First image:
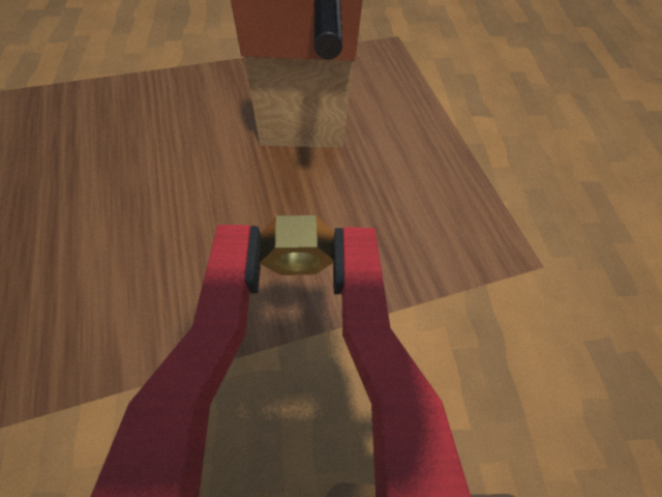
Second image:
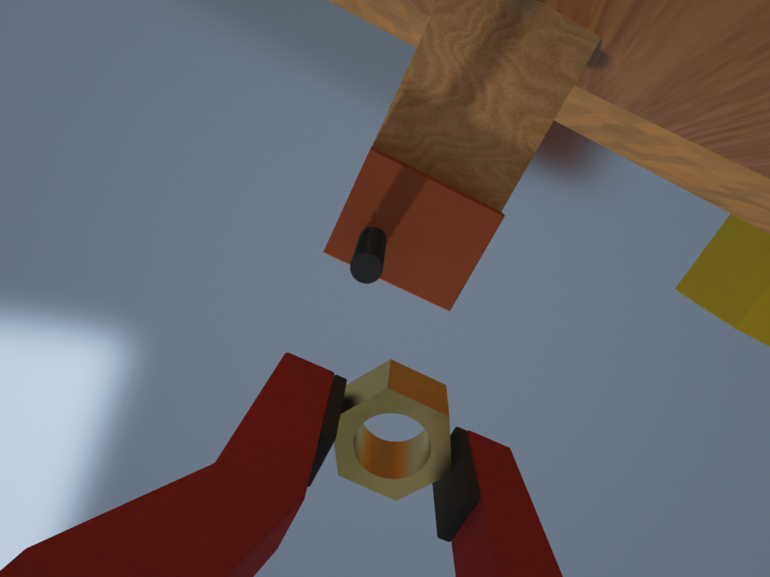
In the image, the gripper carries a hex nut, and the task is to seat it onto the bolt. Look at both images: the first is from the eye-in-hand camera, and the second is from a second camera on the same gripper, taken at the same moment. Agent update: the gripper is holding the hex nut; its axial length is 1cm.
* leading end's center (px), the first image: (297, 231)
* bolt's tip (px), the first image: (328, 47)
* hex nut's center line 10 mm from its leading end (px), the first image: (297, 261)
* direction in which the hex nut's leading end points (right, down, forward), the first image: [-0.05, -0.89, 0.45]
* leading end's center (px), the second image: (394, 412)
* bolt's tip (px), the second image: (366, 268)
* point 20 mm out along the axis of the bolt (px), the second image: (361, 287)
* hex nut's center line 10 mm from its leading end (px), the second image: (392, 446)
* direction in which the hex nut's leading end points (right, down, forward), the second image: [0.06, -0.32, 0.94]
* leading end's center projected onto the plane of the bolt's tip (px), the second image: (397, 271)
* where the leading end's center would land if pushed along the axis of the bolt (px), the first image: (303, 54)

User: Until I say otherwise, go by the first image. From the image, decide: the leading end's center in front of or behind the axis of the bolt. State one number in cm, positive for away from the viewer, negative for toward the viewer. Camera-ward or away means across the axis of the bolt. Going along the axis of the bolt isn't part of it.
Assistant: 0.37

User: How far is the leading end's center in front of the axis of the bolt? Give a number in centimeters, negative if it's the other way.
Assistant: -0.37
